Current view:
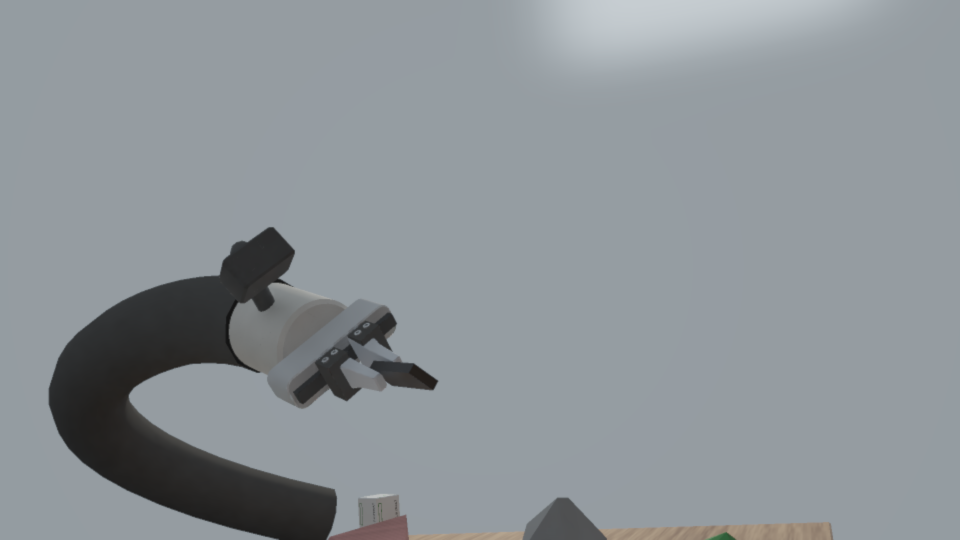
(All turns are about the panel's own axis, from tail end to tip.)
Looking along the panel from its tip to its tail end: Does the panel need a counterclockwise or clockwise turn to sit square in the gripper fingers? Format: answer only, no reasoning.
Clockwise

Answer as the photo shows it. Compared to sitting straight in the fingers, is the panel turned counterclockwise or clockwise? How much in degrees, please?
20° counterclockwise

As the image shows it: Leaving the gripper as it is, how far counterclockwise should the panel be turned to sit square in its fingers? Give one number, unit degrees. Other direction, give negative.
-20

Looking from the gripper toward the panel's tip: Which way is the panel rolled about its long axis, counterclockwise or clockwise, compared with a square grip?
Clockwise
